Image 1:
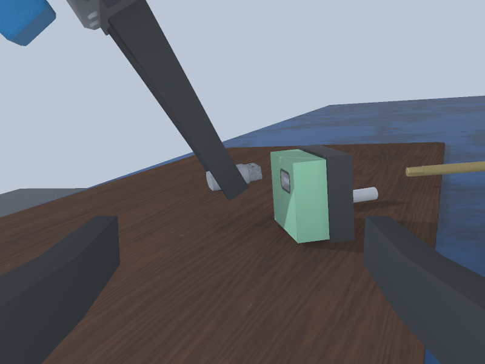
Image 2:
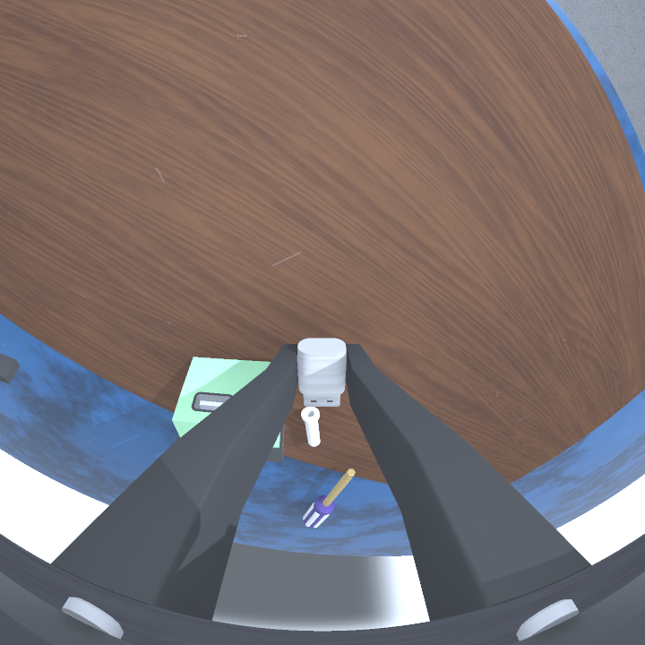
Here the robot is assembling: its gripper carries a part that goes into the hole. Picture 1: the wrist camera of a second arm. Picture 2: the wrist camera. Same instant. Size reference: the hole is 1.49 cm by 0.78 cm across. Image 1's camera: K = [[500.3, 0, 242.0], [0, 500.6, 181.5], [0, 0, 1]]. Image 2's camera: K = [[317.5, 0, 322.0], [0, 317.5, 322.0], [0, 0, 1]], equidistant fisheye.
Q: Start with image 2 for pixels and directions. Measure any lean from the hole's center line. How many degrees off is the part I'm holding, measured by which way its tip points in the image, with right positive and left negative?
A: 4°
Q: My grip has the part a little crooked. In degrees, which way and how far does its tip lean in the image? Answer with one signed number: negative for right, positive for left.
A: -4°
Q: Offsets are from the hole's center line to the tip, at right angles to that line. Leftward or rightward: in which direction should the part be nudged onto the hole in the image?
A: Leftward
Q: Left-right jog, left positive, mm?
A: 44.6 mm
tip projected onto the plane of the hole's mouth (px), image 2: (321, 406)
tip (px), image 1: (257, 170)
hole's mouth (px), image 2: (212, 402)
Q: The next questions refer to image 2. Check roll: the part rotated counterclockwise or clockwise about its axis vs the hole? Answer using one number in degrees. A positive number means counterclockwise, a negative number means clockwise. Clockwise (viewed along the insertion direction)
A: -2
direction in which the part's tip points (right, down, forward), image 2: [0.00, 0.84, 0.55]
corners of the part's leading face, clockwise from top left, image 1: (253, 162), (260, 166), (262, 179), (255, 174)
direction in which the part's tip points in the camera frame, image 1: [0.95, -0.21, 0.22]
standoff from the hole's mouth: 3.8 mm
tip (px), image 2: (321, 400)
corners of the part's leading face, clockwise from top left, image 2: (304, 394), (339, 394), (340, 406), (303, 406)
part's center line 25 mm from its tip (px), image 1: (214, 180)
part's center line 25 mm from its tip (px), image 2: (321, 351)
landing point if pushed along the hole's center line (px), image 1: (264, 169)
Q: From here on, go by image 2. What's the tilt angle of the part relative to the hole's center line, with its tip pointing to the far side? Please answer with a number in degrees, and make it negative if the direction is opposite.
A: -6
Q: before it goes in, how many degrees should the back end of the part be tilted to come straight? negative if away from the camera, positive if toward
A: +6°
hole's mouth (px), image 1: (285, 180)
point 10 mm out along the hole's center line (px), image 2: (208, 387)
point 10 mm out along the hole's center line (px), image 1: (264, 183)
